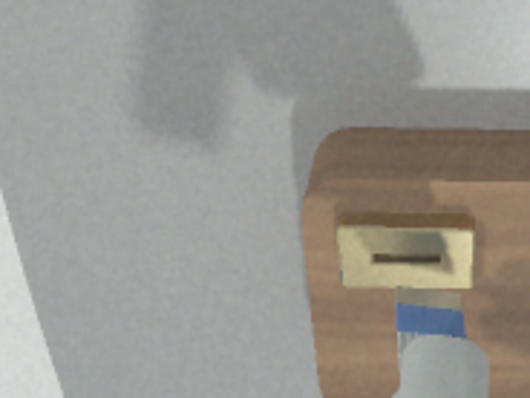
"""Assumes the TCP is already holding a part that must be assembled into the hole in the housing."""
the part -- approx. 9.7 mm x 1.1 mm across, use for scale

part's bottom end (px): [427, 292]
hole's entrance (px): [406, 260]
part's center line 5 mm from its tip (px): [429, 314]
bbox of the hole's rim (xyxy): [372, 255, 440, 265]
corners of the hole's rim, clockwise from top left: [372, 255], [440, 257], [440, 265], [372, 263]
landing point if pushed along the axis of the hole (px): [427, 275]
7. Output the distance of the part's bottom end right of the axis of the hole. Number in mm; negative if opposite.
+3.4
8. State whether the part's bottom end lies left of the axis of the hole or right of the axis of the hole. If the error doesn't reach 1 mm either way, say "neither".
right
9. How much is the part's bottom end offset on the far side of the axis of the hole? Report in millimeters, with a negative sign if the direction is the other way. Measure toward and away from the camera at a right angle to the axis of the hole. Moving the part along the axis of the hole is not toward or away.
+2.7
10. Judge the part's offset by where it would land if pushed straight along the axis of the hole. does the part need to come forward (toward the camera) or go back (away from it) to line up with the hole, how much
forward, 2.7 mm
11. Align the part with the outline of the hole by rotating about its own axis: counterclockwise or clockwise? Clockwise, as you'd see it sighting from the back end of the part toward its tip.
counterclockwise
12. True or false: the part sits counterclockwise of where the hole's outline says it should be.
False.
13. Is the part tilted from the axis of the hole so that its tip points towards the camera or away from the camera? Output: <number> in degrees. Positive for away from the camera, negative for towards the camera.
+1
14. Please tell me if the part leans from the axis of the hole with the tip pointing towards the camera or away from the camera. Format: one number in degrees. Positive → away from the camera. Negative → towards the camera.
+1
